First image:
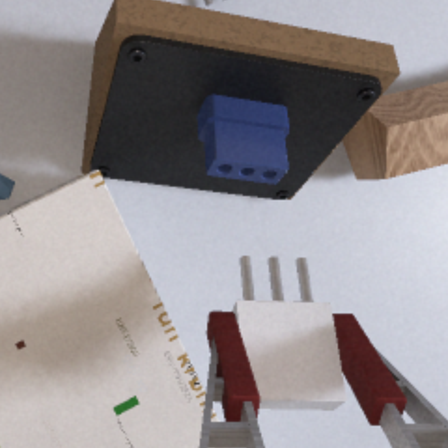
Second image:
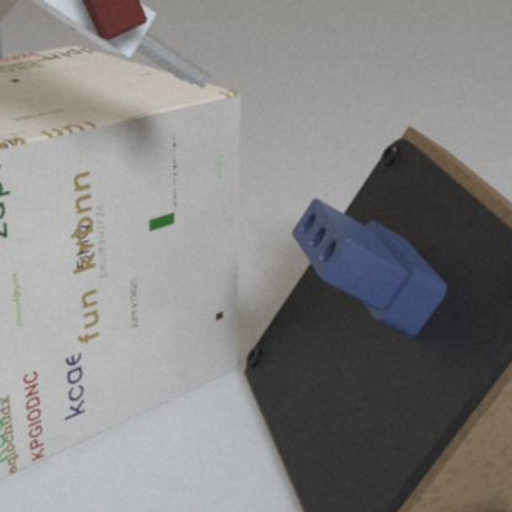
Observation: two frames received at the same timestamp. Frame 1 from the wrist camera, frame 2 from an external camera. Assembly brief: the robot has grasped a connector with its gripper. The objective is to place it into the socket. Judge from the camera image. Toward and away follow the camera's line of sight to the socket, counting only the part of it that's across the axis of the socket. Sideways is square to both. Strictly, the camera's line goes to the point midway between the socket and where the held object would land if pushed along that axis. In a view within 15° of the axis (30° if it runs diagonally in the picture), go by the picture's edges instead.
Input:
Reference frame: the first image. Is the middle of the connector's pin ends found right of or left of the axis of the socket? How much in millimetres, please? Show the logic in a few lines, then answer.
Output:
Tip at (273, 259), socket at (247, 172)
Gap along the axis ≈ 40.0 mm
Pushed straight in, it lands at (260, 144)
Its miss has a component of 16.0 px right
Scale that way ≈ 3.14 px/mm
Offset = 16.0 / 3.14 = 5.1 mm
Final answer: 5.1 mm right
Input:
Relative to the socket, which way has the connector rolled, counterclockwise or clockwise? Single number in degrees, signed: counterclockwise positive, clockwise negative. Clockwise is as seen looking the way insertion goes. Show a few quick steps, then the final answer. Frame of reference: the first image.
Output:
Across its tip, its midline runs from (240, 258) to (306, 260)
Matched to the socket, that would run from (241, 255) to (304, 262)
So it's rolled about 10° counterclockwise
Final answer: +10
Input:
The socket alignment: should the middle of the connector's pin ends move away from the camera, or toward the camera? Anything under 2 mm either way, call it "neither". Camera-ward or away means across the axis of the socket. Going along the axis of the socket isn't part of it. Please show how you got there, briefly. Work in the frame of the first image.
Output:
The first image: tip at (273, 259), socket at (247, 172)
The second image: tip at (195, 77), socket at (317, 236)
Let g be the gap along the axis, d the offset away from the first image's camera, and s the offset to the right in the first image
s ≈ 5.1 mm
In the first image it looks 25.0 mm out along the axis: 0.83 g + 0.56 d - 0.01 s = 25.0
In the second image it looks -15.4 mm across the axis (down is positive): 0.97 d - 0.26 s = -15.4
Solving: g = 40.0 mm, d = -14.5 mm
Final answer: away
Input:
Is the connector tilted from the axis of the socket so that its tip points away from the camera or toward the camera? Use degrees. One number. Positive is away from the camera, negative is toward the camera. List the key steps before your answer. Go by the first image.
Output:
Tip at (273, 259)
30 mm back along its center line: (285, 361)
If it were straight, that would be at (284, 362)
The difference has a component of 1.6 px toward the camera
At about 1.05 px/mm, that's 1.6 / 1.05 = 1.5 mm
Its rear end leans asin(1.5 / 30) = 3° that way, so its tip points away from the camera
Final answer: +3
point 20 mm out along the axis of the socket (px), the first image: (252, 224)
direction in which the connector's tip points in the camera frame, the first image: [0.01, -0.87, 0.49]
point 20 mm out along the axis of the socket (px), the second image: (240, 193)
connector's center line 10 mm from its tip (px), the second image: (152, 48)
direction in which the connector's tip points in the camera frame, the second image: [0.78, 0.44, 0.45]
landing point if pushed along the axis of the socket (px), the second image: (355, 173)
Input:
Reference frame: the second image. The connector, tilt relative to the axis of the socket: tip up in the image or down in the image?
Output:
down
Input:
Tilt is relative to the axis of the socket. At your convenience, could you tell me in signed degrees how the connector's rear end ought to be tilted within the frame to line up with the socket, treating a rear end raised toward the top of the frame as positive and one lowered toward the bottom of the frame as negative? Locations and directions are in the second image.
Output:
-3°
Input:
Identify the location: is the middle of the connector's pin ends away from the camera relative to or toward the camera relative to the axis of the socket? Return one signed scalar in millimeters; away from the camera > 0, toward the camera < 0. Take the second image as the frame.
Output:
-0.6
